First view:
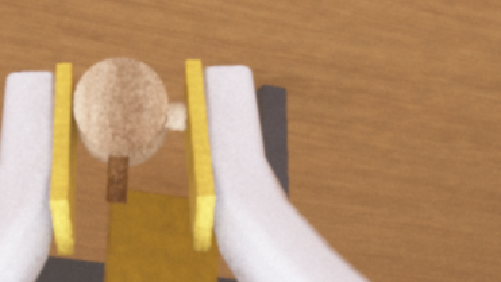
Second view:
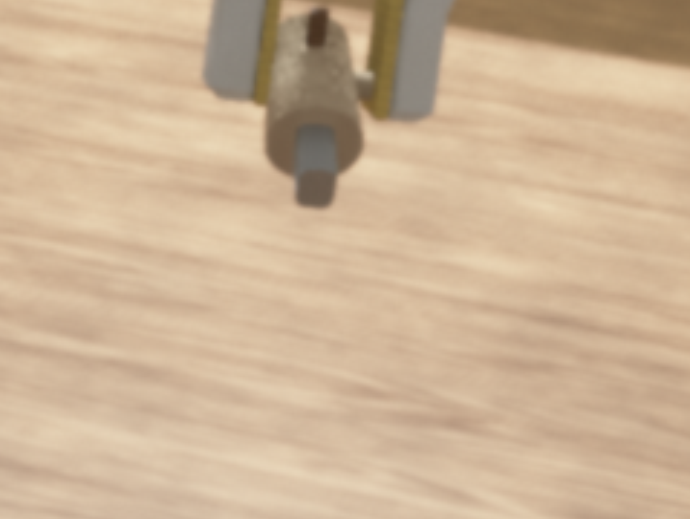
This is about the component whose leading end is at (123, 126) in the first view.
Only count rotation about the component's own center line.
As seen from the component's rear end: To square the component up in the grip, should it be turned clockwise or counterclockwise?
counterclockwise
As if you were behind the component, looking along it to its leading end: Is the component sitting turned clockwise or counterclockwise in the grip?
clockwise
